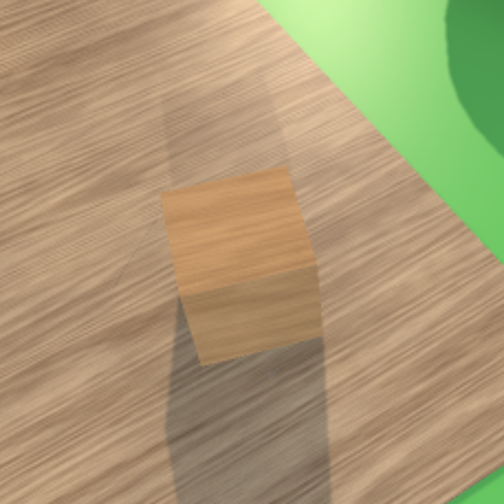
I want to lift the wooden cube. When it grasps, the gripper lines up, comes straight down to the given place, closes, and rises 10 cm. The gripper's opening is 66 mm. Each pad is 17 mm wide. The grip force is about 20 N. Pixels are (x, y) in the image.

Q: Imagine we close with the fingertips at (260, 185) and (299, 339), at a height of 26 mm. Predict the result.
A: It's held firmly, and lifts cleanly.
